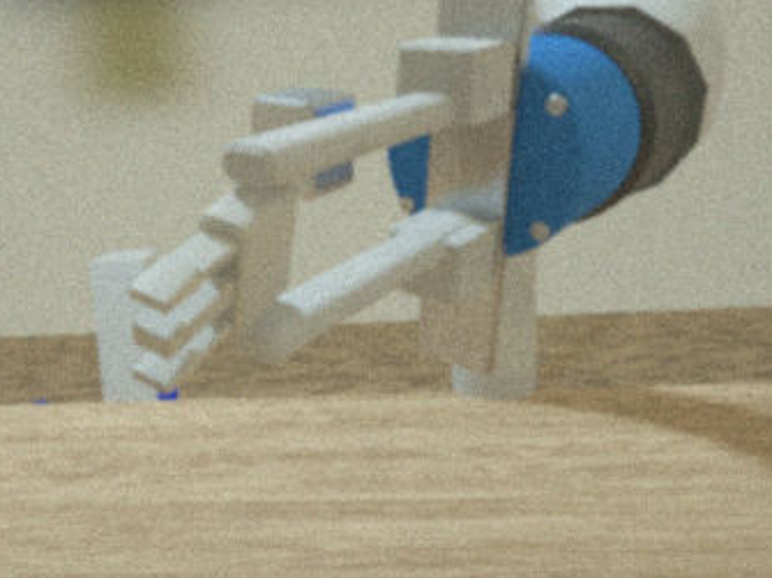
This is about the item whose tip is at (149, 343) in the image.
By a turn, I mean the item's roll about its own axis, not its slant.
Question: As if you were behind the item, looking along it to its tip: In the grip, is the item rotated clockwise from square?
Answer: no
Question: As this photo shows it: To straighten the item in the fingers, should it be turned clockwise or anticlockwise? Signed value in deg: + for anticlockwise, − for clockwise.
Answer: 12
